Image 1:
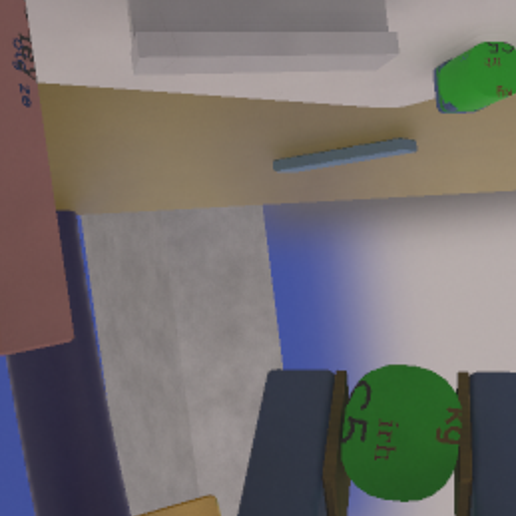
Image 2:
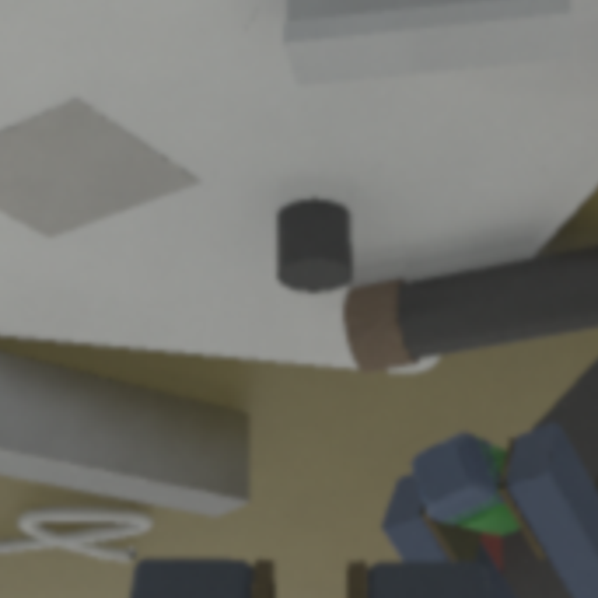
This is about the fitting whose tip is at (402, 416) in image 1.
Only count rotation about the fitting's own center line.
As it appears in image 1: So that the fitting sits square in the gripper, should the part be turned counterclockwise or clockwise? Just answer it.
counterclockwise
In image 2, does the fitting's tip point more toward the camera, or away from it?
toward
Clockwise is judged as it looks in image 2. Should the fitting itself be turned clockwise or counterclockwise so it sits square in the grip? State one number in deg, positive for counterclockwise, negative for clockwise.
-6
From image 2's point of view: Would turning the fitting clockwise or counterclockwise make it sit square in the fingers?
clockwise
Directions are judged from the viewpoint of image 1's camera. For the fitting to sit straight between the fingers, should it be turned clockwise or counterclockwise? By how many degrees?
6 degrees counterclockwise
